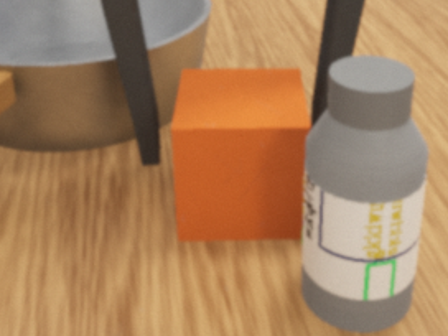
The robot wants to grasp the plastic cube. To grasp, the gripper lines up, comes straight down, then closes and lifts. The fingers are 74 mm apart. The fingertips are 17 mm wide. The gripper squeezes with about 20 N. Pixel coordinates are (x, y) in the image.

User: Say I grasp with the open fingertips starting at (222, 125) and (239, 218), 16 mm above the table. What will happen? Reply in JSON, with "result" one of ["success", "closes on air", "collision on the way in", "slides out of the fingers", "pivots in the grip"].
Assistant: {"result": "success"}
